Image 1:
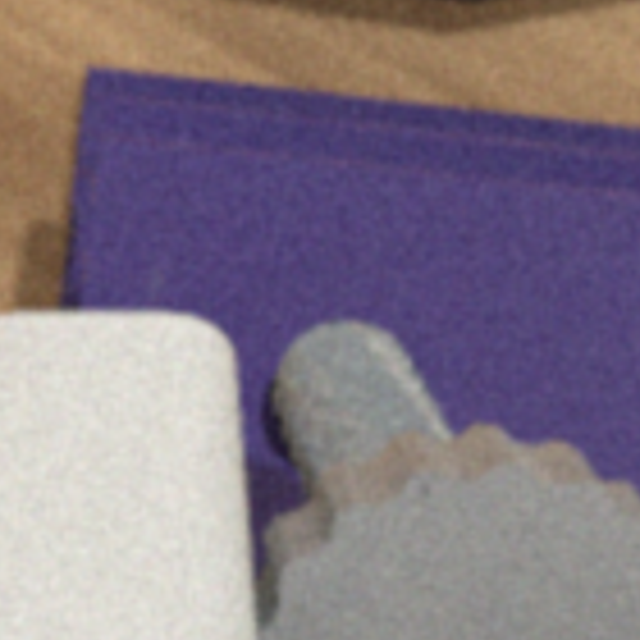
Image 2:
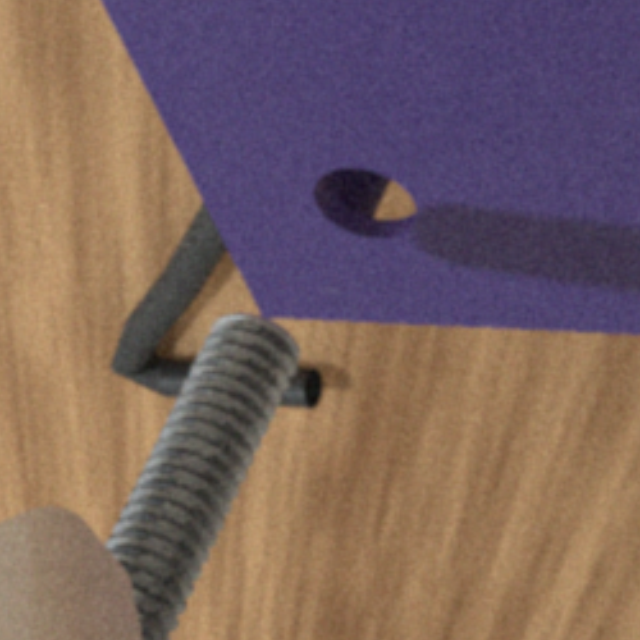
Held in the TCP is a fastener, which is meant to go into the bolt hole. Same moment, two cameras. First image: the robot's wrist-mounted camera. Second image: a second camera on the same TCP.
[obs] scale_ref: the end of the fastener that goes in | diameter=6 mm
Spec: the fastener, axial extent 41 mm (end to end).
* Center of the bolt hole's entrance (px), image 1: (334, 416)
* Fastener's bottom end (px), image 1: (343, 388)
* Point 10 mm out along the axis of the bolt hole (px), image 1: (357, 471)
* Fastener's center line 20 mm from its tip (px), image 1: (401, 513)
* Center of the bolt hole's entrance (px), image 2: (364, 204)
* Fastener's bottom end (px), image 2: (257, 340)
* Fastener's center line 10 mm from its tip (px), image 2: (198, 463)
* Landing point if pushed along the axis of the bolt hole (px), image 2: (316, 215)
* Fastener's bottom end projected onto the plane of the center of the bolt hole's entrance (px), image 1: (319, 334)

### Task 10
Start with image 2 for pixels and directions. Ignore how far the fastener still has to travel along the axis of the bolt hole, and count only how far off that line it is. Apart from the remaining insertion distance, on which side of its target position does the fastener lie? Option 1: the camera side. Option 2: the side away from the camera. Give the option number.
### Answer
2

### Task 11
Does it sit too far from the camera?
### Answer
Yes.

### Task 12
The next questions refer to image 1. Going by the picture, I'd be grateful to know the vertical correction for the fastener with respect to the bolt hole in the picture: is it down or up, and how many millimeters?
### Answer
Down, 3.8 mm

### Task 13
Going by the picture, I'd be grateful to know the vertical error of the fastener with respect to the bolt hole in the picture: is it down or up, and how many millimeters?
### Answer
Up, 3.8 mm
